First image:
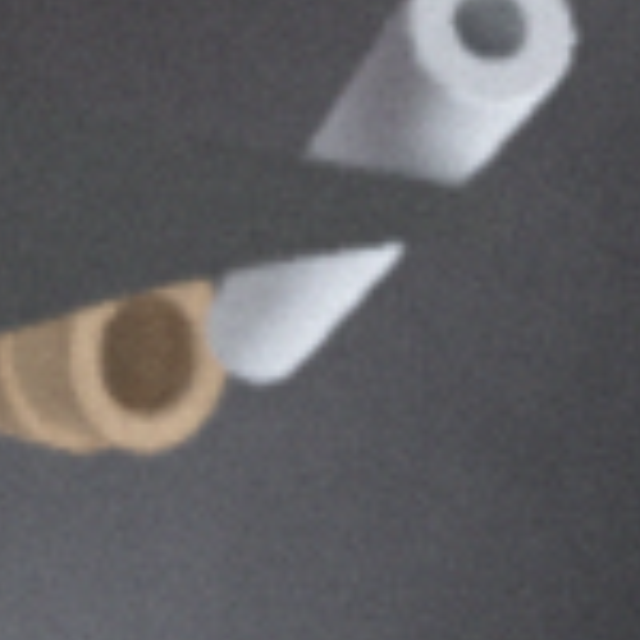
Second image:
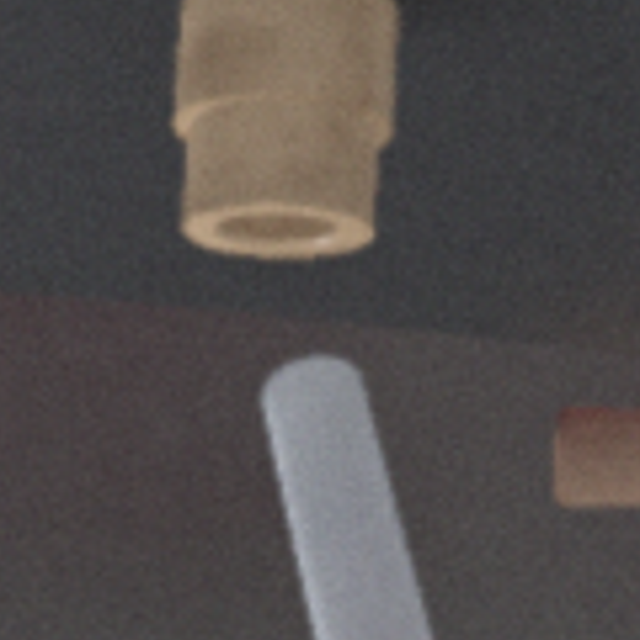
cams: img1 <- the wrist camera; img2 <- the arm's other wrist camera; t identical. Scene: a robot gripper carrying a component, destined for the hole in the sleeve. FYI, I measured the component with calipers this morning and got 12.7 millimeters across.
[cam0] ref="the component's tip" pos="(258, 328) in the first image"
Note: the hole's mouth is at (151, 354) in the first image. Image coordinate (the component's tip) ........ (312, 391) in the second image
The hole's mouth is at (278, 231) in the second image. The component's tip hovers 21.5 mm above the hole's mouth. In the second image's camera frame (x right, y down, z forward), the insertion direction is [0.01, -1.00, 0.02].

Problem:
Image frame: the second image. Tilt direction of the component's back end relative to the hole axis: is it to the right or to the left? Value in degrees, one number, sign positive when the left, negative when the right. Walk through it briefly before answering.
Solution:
Tip at (312, 391)
30 mm back along its center line: (358, 576)
If it were straight, that would be at (306, 624)
The difference has a component of 47.8 px to the right
At about 8.2 px/mm, that's 47.8 / 8.2 = 5.8 mm
Its back end leans asin(5.8 / 30) = 11° that way, so its tip points to the left
=> -11

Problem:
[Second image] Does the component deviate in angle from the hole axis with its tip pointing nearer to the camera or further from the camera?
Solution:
further

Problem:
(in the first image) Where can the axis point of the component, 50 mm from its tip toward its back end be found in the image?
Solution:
(344, 215)

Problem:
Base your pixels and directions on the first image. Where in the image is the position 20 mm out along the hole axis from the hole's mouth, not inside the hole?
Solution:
(247, 371)

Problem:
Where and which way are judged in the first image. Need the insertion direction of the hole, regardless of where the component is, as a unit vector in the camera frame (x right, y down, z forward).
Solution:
[-0.72, -0.06, 0.69]

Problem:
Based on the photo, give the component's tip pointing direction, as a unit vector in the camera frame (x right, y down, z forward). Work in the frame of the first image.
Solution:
[-0.29, 0.25, 0.92]

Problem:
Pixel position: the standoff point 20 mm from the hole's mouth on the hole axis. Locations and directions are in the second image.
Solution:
(271, 380)

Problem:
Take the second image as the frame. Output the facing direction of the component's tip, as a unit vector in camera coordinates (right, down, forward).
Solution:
[-0.26, -0.83, 0.49]

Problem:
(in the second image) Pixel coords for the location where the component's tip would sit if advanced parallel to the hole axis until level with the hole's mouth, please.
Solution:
(318, 231)

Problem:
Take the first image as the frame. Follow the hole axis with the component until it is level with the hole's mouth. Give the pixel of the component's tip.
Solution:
(154, 313)
